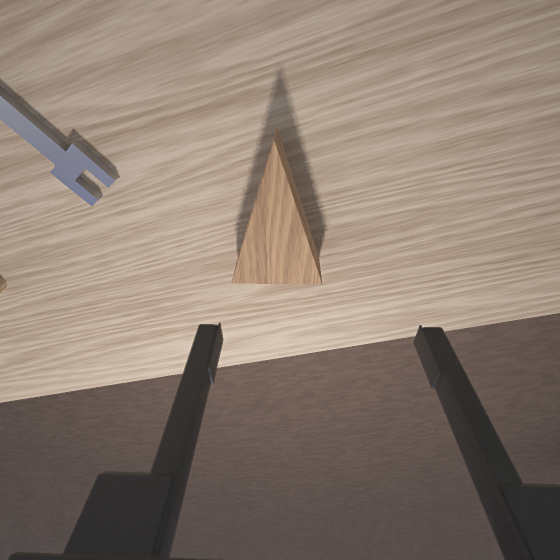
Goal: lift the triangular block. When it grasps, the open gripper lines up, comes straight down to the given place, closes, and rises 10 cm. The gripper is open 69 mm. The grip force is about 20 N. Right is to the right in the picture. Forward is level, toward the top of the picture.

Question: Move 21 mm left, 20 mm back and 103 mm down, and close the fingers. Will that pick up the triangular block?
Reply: Yes.

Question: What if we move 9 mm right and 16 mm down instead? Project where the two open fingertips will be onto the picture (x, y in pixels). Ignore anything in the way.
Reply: (251, 302) and (426, 304)

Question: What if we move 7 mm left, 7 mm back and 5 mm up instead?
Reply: (203, 354) and (395, 357)

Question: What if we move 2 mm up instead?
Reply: (221, 335) and (417, 338)

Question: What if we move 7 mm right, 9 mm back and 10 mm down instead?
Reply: (246, 328) and (420, 331)

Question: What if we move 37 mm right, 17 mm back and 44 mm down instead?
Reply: (315, 292) and (455, 294)

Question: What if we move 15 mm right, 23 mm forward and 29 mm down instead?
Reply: (266, 236) and (446, 237)

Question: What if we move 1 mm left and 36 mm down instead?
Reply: (235, 272) and (389, 273)
